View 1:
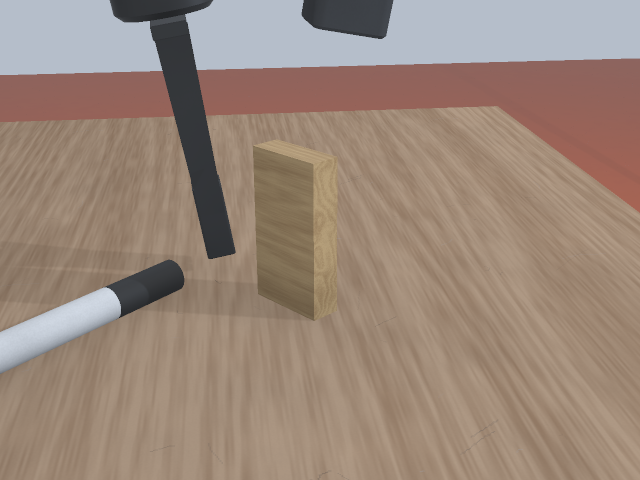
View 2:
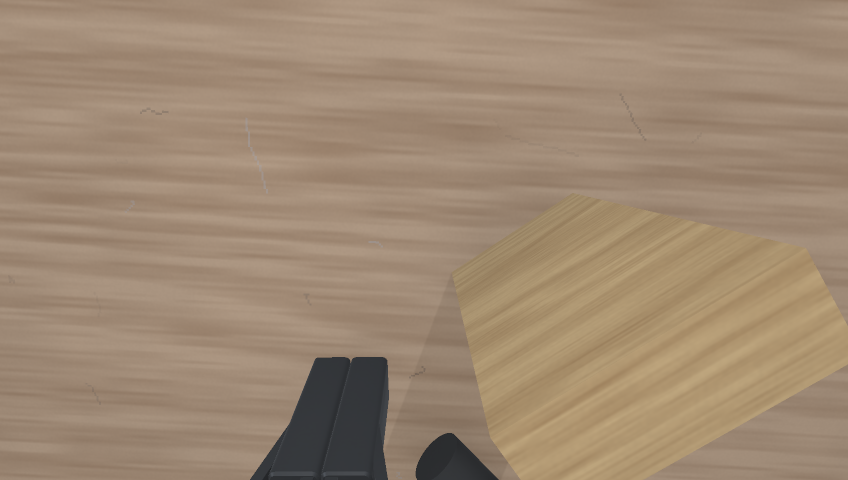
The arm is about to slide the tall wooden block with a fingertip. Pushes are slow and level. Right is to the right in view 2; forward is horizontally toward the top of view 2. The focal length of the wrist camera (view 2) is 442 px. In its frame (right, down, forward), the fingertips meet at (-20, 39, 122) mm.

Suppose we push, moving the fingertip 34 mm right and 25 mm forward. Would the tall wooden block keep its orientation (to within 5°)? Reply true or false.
true

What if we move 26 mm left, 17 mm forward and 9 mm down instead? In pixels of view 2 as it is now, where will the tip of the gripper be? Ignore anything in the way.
(267, 309)

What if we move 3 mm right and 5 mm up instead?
(361, 389)
